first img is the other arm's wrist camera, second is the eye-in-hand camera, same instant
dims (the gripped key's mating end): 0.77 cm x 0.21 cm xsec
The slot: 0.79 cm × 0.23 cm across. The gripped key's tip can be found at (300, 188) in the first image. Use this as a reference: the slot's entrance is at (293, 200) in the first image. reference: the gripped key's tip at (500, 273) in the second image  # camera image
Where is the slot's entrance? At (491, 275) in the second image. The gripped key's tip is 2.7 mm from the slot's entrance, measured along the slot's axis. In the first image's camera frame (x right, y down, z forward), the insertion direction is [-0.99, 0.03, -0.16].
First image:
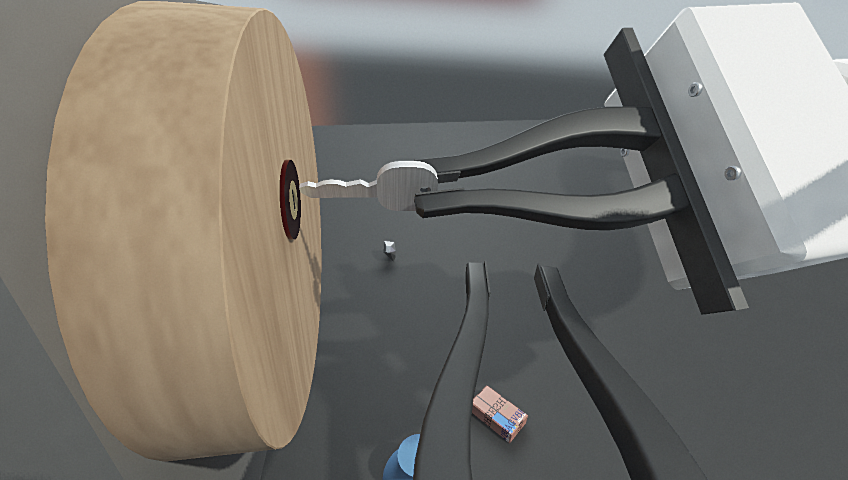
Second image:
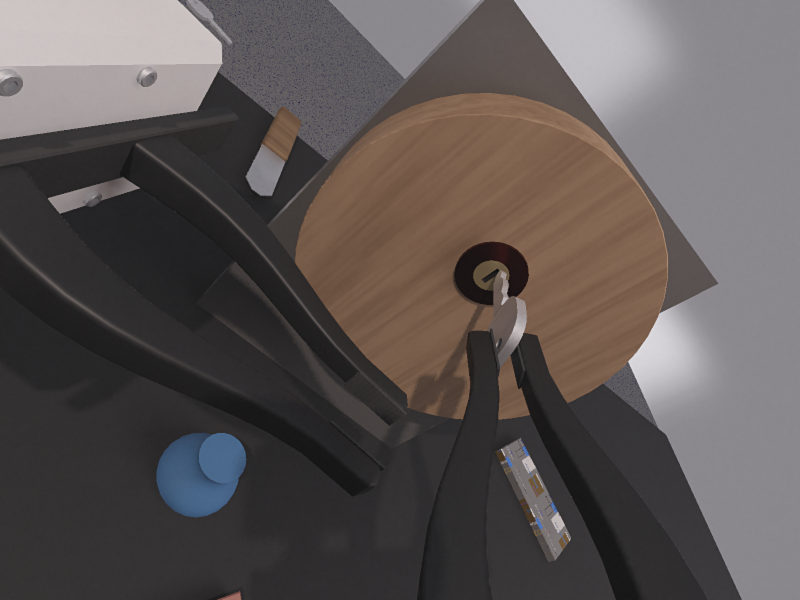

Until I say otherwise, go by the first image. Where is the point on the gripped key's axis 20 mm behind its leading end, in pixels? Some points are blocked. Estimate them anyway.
(358, 187)
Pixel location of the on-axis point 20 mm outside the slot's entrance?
(350, 199)
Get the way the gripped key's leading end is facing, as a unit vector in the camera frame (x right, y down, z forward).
[-0.99, 0.02, -0.10]
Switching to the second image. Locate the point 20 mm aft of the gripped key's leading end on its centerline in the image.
(501, 302)
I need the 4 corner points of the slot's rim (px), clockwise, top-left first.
(481, 279), (497, 268), (501, 272), (484, 283)
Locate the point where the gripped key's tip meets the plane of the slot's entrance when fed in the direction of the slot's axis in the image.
(500, 269)
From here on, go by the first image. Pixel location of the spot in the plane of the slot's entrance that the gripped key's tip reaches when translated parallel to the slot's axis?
(292, 188)
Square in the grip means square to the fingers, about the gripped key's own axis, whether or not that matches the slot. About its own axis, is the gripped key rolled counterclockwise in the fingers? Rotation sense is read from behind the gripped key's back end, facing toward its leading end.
no
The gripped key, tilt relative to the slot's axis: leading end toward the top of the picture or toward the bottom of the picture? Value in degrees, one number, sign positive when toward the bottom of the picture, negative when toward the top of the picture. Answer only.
0.0
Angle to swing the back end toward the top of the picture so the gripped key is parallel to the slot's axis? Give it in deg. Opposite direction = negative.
0.0
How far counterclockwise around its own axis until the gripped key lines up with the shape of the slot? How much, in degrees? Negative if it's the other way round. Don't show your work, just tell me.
-22.4
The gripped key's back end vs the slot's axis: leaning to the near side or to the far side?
near side
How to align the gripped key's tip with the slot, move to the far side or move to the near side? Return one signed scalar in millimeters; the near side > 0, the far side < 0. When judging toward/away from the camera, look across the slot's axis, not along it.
-2
